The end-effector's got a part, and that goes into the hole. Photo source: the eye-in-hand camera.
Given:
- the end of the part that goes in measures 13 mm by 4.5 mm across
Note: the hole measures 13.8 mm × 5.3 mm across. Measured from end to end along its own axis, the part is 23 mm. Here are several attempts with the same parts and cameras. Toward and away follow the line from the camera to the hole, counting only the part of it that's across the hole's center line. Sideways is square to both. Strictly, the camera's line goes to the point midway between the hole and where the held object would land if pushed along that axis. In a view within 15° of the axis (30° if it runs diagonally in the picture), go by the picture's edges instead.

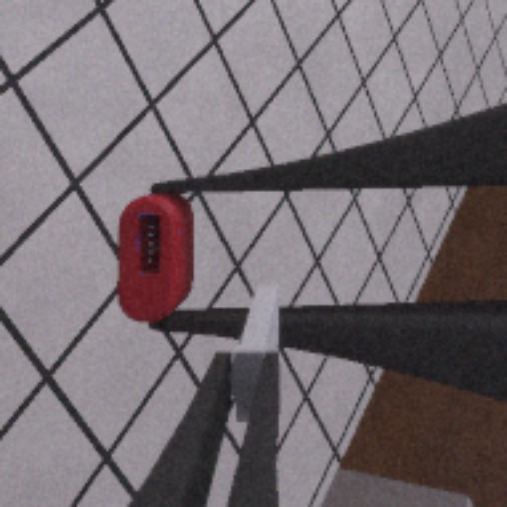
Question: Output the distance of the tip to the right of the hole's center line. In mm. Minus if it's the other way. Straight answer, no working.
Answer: +32.9

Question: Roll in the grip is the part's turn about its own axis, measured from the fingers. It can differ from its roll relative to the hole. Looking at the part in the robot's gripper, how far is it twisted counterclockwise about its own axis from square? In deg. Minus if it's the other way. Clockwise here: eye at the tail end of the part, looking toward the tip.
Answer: 0

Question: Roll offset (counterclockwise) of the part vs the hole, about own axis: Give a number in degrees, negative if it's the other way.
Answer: -3

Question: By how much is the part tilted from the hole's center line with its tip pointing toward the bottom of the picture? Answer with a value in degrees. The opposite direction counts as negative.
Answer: -22

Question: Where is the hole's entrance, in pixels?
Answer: [148, 244]

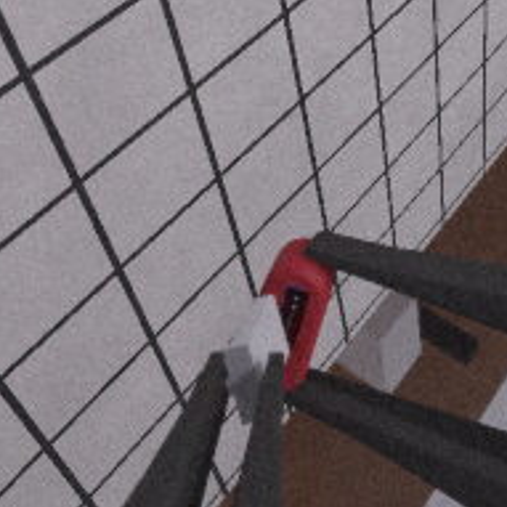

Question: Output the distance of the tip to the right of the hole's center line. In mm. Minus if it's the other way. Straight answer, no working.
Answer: -3.0

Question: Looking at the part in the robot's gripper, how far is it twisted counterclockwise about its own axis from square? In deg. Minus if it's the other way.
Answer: +15

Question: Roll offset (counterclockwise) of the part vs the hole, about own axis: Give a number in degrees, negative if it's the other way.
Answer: +31

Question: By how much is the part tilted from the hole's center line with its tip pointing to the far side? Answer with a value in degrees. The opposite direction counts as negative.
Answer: +1

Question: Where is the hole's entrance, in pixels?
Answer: [289, 318]

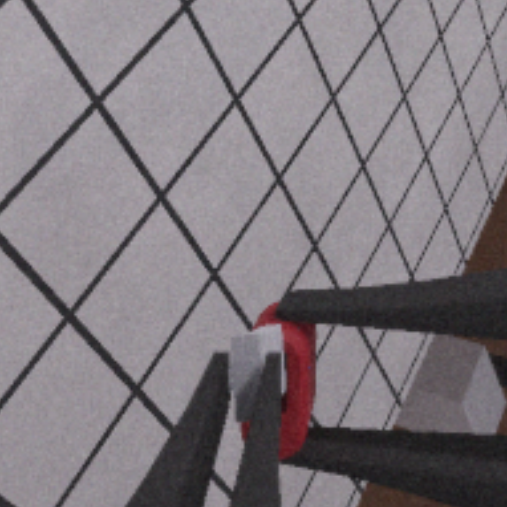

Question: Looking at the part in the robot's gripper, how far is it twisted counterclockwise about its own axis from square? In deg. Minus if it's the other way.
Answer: +7

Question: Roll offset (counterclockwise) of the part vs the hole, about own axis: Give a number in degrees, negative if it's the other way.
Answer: +9

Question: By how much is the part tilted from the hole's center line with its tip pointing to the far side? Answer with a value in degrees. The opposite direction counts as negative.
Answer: +15

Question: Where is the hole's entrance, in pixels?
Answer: [275, 382]

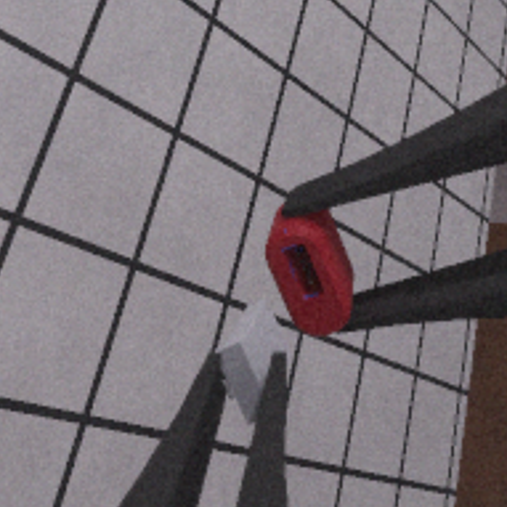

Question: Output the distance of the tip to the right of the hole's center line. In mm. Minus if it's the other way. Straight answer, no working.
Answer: -4.6

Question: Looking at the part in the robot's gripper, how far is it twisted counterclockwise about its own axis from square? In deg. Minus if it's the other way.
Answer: +26

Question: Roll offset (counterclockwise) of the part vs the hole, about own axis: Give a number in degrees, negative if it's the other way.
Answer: +5

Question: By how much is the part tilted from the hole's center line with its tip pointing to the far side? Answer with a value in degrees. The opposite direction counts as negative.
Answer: +11

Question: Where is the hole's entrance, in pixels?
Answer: [304, 272]
